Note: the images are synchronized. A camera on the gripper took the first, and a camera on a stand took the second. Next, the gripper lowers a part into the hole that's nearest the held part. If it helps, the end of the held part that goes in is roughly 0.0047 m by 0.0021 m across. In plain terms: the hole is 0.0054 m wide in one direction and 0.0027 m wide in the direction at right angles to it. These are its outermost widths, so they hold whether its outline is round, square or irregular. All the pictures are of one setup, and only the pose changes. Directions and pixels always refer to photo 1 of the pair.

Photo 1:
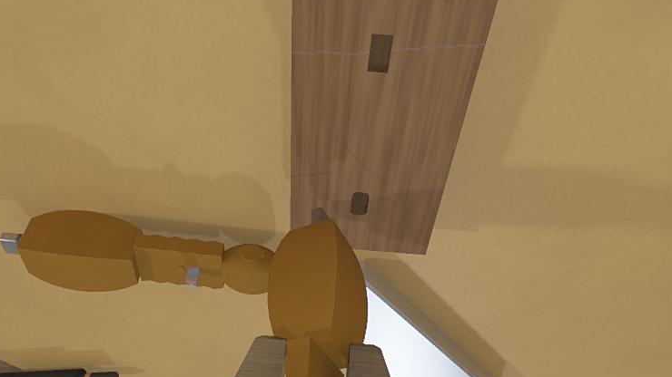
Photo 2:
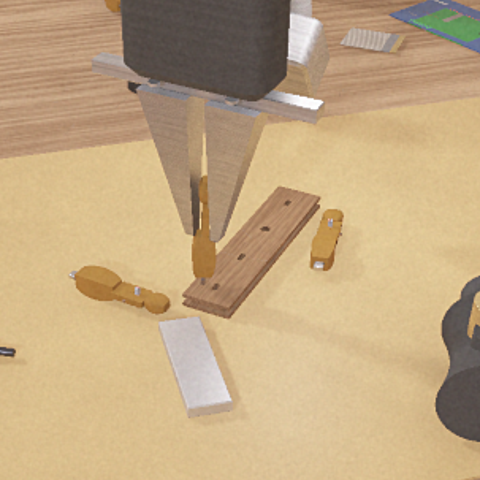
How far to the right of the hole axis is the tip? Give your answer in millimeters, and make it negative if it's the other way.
-6

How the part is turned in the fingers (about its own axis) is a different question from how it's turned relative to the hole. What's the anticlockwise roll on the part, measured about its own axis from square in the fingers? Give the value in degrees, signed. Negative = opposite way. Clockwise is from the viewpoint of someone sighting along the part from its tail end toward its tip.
28

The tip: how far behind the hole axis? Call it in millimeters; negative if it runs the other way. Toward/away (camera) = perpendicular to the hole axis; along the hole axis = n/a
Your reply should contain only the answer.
2

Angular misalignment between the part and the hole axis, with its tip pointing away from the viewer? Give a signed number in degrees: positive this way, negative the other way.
1

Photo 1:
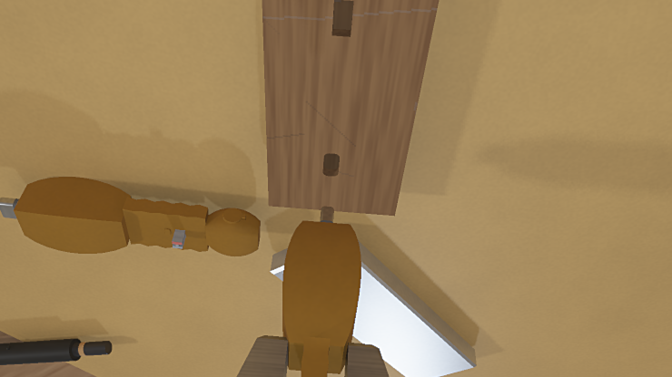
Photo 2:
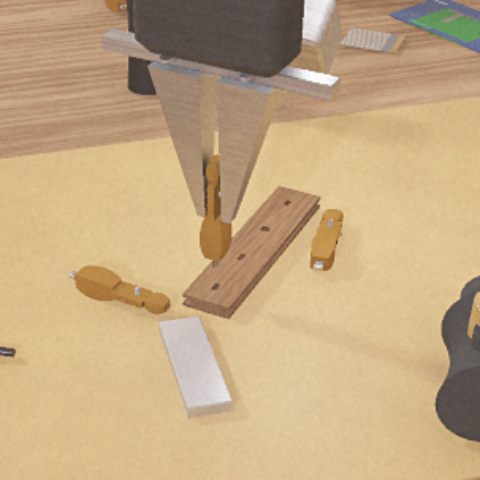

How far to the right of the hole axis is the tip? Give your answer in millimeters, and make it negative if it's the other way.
0

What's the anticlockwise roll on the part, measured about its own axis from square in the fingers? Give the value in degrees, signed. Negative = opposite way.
0

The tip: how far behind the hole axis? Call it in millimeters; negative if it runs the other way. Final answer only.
0

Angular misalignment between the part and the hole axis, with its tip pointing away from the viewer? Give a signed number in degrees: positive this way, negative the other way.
0
